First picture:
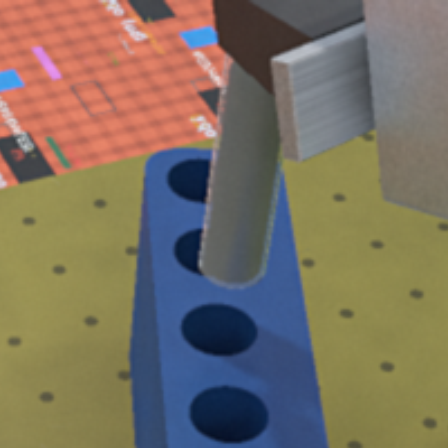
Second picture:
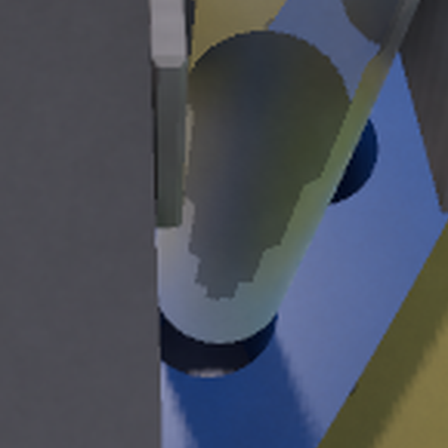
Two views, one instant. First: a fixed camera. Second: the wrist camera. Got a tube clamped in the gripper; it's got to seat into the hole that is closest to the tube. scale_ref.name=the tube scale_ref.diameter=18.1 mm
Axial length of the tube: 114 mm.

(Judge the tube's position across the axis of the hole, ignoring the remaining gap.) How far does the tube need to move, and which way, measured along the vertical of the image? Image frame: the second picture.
1.6 mm toward the top
